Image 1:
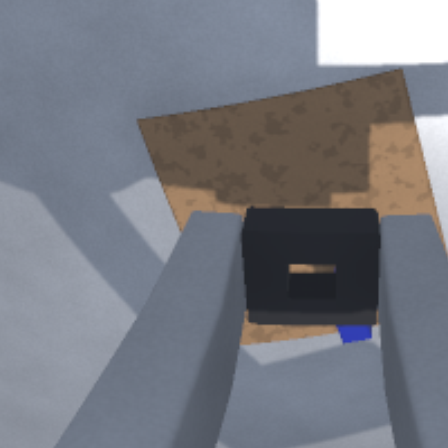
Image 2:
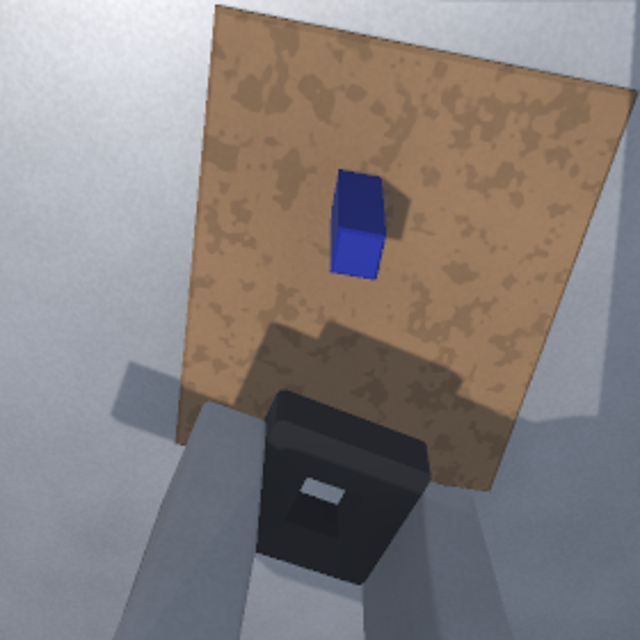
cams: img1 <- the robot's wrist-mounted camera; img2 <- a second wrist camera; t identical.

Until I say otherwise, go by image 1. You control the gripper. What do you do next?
Turn the grasped piece 14° anticlockwise, as seen from its back end. Shift the grasped piece 7.6 mm to the right and 29.0 mm further from the camera. Then push it straight on.
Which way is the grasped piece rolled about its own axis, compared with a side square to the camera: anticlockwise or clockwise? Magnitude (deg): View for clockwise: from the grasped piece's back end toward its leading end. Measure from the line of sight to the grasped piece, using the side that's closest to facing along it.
3° anticlockwise
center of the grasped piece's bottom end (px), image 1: (312, 255)
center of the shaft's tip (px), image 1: (354, 333)
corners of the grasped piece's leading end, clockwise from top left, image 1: (245, 205), (378, 207), (375, 299), (252, 297)
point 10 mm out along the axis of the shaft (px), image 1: (356, 365)
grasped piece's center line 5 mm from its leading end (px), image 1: (311, 272)
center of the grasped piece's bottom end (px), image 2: (323, 474)
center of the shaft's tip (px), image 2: (357, 255)
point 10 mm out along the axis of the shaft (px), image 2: (358, 291)
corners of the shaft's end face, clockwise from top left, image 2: (341, 232), (382, 239), (373, 278), (333, 271)
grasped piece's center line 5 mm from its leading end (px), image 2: (323, 496)
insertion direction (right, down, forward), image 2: [0.01, -0.65, 0.76]
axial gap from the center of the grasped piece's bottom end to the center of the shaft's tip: 7.7 mm
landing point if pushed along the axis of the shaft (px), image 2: (323, 443)
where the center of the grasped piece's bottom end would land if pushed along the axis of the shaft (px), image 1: (313, 231)
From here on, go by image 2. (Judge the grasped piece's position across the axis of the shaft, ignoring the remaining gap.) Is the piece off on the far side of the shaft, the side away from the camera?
Yes
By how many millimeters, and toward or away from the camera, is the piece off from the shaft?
29.6 mm away from the camera.
